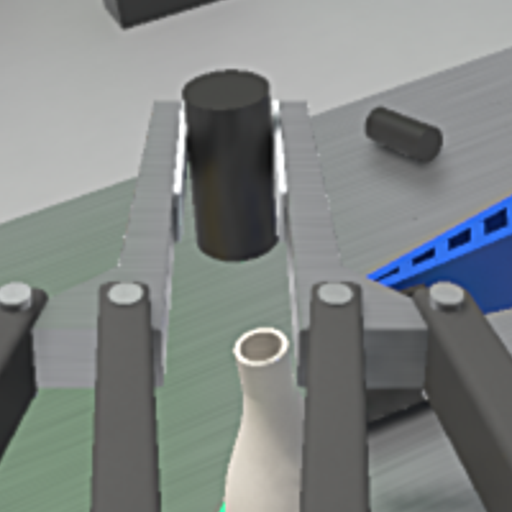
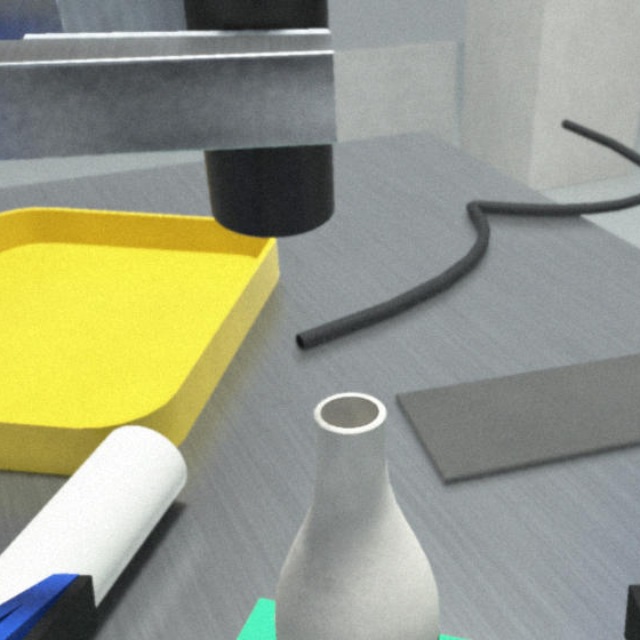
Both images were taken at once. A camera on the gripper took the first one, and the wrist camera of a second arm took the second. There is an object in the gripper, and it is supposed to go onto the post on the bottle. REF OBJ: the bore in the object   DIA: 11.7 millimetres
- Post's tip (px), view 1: (260, 346)
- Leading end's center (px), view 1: (238, 238)
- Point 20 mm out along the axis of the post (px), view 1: (244, 265)
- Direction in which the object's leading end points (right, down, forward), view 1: [0.07, 0.93, 0.35]
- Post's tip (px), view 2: (349, 411)
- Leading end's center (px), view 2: (273, 210)
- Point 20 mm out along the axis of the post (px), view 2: (345, 293)
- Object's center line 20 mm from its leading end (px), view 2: (260, 48)
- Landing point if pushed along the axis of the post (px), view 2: (291, 418)
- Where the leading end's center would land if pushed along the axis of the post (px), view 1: (265, 375)
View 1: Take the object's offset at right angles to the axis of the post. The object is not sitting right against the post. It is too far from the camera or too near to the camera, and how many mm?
Too near to the camera, by 9 mm.
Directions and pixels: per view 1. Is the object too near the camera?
Yes
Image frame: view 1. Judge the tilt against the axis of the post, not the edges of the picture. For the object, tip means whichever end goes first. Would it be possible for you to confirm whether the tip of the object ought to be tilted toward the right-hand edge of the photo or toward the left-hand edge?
It ought to be tilted toward the right-hand edge.
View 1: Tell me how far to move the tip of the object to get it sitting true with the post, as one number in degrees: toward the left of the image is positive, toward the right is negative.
-5.8°
